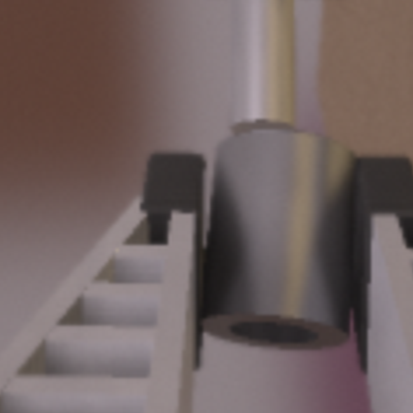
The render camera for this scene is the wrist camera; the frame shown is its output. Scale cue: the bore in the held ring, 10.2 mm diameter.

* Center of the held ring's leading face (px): (286,154)
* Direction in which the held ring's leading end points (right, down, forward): [0.10, -0.88, 0.47]
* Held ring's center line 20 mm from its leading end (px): (274,322)
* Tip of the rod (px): (262,129)
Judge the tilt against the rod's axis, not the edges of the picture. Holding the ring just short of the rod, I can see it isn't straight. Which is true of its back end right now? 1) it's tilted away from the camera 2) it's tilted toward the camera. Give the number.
2
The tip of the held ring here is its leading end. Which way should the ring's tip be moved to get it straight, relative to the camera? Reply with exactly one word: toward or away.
toward
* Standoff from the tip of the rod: 4 mm
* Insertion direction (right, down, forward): [0.02, -0.92, 0.40]
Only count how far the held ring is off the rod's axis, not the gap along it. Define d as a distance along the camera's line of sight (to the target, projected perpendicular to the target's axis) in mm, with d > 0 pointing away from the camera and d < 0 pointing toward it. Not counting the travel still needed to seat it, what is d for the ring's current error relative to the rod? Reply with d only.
-2
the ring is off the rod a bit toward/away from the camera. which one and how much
toward, 2 mm
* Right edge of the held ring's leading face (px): (357,159)
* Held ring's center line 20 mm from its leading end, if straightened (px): (287,325)
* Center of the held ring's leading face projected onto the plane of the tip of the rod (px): (286,123)
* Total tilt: 6.2°
